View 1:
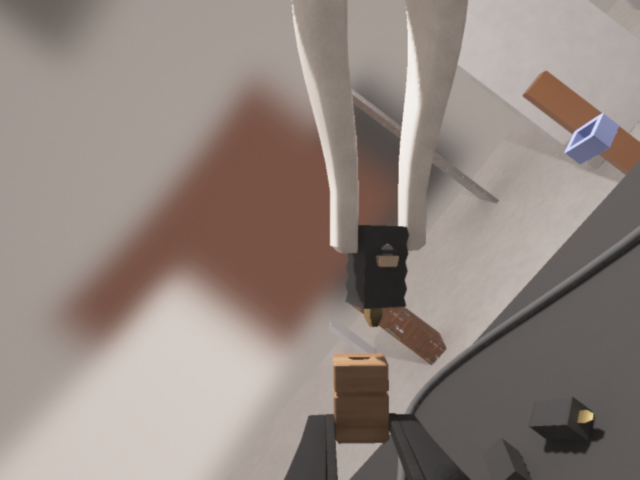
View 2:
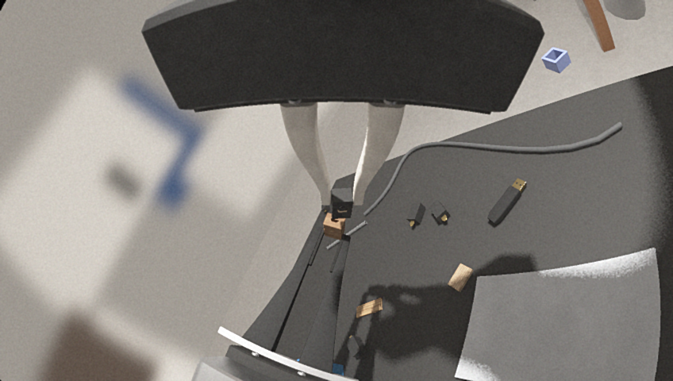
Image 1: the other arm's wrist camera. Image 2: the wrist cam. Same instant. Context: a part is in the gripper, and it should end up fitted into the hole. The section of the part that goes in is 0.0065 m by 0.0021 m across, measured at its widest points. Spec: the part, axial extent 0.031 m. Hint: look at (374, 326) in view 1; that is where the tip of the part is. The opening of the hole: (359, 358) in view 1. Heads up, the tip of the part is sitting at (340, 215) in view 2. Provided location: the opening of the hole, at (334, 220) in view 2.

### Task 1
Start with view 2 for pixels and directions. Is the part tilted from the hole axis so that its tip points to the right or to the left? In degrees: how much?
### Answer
2 degrees left
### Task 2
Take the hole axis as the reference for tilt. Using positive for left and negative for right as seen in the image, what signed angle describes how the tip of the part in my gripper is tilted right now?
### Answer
2°
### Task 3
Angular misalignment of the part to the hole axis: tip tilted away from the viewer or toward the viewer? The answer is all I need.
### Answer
Away
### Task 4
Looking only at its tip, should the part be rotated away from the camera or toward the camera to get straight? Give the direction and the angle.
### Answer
Toward the camera, 3°
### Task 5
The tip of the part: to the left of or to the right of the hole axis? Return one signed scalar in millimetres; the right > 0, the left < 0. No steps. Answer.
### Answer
5
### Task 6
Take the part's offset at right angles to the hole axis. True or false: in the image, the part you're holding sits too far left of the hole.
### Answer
False
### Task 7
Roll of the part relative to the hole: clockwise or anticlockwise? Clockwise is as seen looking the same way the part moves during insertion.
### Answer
Anticlockwise
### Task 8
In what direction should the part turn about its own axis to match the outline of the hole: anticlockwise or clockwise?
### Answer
Clockwise
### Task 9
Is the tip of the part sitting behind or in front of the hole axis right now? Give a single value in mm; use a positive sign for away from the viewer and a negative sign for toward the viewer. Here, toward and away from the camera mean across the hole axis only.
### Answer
-1
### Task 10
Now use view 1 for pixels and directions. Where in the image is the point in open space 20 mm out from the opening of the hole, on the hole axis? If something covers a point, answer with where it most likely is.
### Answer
(358, 293)
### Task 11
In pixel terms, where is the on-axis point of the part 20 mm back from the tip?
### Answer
(376, 262)
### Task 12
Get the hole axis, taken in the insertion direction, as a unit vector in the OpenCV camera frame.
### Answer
[0.01, 1.00, 0.00]
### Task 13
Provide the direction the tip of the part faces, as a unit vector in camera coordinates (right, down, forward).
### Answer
[-0.03, 1.00, 0.04]
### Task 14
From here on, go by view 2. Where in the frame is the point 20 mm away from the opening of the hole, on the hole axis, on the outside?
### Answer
(334, 207)
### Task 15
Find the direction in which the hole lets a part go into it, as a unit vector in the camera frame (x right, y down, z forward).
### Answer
[-0.01, 0.58, 0.82]
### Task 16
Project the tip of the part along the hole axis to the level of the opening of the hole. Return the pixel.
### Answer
(340, 221)
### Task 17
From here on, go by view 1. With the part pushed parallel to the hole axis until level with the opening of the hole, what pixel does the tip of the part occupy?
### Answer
(374, 357)
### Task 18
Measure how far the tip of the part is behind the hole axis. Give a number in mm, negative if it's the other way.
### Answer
1
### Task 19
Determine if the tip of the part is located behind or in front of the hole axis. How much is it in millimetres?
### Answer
1 mm behind
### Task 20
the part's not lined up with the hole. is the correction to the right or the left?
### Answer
to the left
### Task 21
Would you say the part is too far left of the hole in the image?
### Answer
No
